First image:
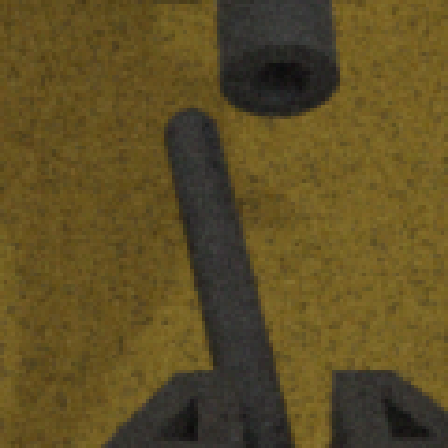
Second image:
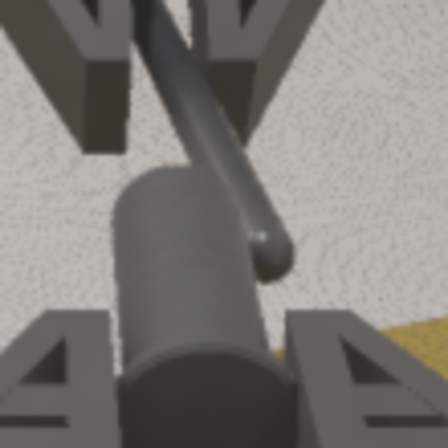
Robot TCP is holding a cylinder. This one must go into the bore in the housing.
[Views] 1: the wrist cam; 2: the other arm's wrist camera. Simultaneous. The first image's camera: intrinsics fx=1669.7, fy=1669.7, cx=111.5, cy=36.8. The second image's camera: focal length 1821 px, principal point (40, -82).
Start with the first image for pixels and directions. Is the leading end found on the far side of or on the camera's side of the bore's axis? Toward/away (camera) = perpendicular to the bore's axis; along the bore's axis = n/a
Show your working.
The first image: leading end at (186, 115), bore at (279, 81)
The second image: leading end at (273, 269), bore at (176, 222)
Let g be the gap along the axis, d the offset away from the first image's camera, and s the offset to the right in the first image
s ≈ -8.5 mm
In the first image it looks 2.4 mm out along the axis: 0.79 g + 0.61 d + 0.02 s = 2.4
In the second image it looks -4.8 mm out along the axis: 0.49 g - 0.85 d + 0.19 s = -4.8
Solving: g = 0.2 mm, d = 3.9 mm
Answer: far side
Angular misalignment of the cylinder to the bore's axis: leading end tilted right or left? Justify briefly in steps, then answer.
Leading end at (186, 115)
30 mm back along its center line: (253, 407)
If it were straight, that would be at (197, 416)
The difference has a component of 57.0 px right
At about 12.59 px/mm, that's 57.0 / 12.59 = 4.5 mm
Its rear end leans asin(4.5 / 30) = 9° that way, so its leading end points left
Answer: left
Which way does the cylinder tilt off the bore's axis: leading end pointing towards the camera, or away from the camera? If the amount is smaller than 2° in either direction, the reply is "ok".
ok
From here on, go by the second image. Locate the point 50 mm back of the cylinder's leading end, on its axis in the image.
(149, 23)
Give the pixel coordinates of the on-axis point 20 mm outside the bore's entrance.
(160, 116)
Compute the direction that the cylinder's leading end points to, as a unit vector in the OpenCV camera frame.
[0.15, 0.35, -0.92]
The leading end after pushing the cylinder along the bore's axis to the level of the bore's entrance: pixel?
(273, 270)
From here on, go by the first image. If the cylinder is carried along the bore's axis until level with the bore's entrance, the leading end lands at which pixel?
(186, 113)
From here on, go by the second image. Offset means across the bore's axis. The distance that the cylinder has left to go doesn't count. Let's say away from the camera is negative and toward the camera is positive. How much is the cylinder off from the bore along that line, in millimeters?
-6.0 mm
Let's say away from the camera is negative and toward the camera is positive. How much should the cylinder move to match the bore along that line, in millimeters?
+6.0 mm
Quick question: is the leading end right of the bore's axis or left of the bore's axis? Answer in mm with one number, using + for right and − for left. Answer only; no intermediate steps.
7.1
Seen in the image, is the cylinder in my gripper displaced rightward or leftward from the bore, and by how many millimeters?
Rightward, 7.1 mm
